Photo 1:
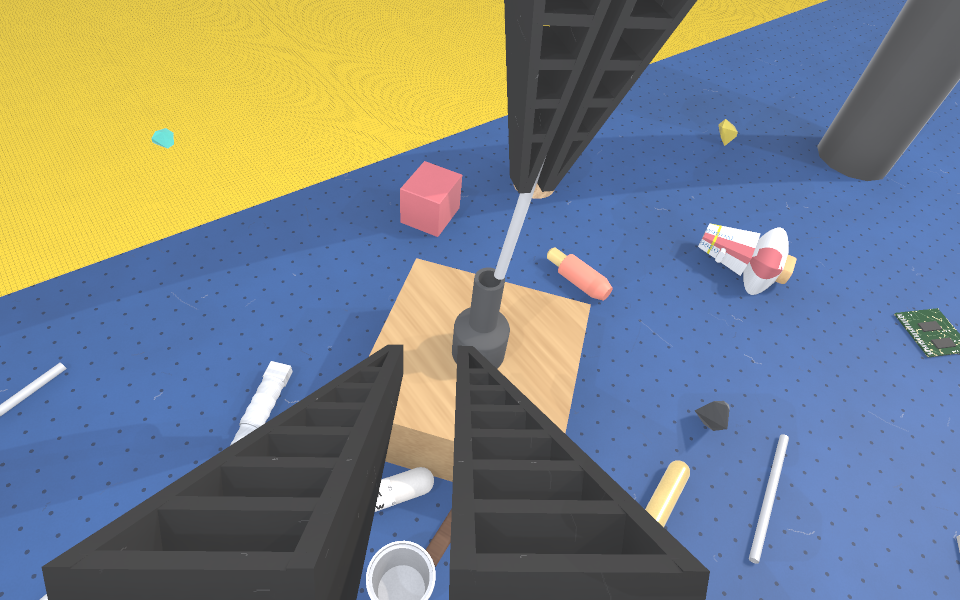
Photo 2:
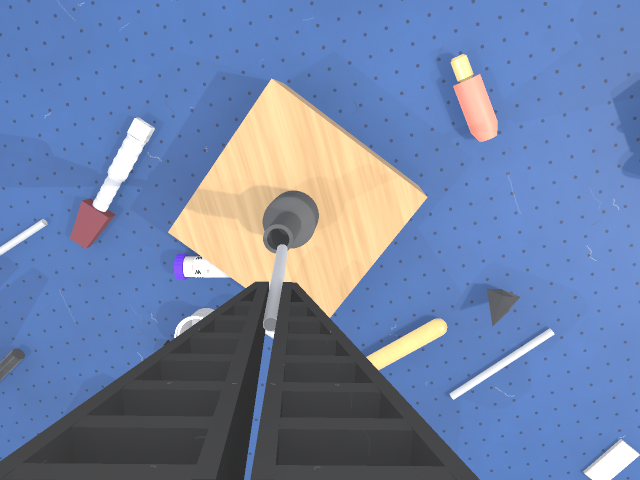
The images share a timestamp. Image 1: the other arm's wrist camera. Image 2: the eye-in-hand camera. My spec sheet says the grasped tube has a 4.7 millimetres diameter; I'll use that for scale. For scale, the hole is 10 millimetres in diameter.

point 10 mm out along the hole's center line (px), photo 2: (274, 244)
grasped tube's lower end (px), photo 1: (499, 275)
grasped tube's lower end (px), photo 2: (282, 249)
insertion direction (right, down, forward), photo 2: [0.08, -0.24, 0.97]
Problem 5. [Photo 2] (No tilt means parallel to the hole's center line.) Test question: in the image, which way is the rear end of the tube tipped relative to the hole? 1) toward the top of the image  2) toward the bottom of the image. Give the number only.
2
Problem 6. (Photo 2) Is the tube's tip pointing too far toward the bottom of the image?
No
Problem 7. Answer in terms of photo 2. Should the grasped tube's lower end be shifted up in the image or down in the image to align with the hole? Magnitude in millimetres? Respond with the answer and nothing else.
up, 3.3 mm
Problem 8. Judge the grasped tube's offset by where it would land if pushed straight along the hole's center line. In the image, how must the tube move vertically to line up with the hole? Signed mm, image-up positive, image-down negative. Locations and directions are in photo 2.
+3.3 mm
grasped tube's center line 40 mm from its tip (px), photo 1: (522, 205)
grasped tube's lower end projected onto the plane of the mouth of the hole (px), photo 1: (498, 283)
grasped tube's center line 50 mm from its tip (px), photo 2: (276, 290)
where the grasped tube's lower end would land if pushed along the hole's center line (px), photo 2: (283, 246)
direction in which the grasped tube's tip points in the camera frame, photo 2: [-0.03, -0.27, 0.96]
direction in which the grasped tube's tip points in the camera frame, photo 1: [-0.20, 0.63, 0.75]
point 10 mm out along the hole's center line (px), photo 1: (492, 263)
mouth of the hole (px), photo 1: (489, 278)
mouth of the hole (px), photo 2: (278, 239)
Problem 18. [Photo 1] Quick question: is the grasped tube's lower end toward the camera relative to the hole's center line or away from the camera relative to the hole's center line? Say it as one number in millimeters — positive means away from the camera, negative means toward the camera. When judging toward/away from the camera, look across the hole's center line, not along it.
-1.7
